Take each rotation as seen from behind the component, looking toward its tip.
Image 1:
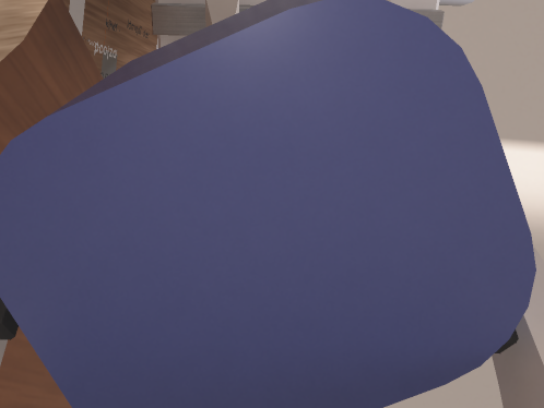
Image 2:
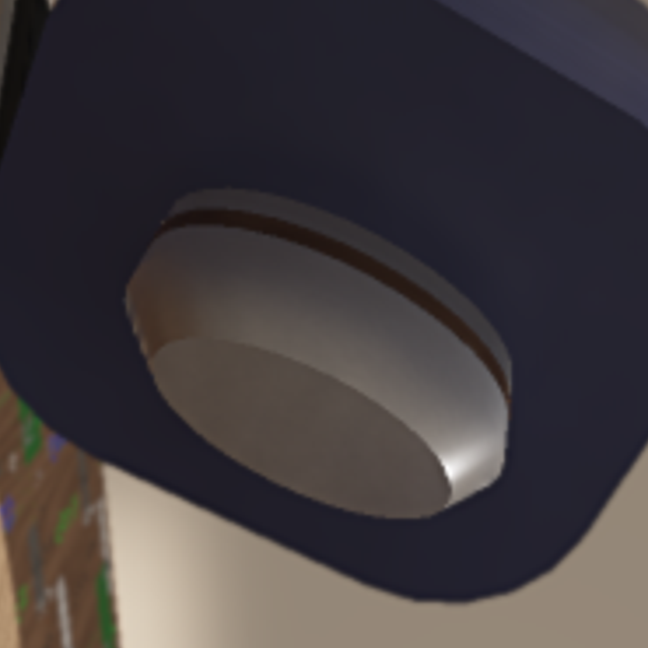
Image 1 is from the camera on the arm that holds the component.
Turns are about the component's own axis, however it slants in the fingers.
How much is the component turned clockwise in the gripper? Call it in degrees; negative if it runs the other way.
-27
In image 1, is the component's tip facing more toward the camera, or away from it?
Away
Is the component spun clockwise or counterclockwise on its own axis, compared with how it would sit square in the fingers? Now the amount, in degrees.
27° counterclockwise
